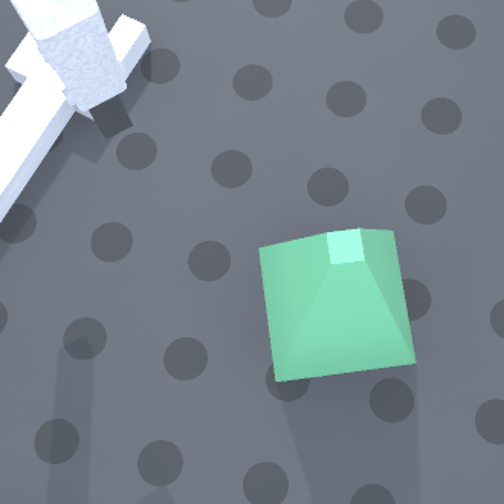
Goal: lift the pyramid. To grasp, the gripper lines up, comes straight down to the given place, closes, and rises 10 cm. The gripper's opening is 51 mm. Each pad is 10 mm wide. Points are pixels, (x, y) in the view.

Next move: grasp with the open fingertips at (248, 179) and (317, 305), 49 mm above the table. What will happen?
A finger hits the pyramid on the way in.
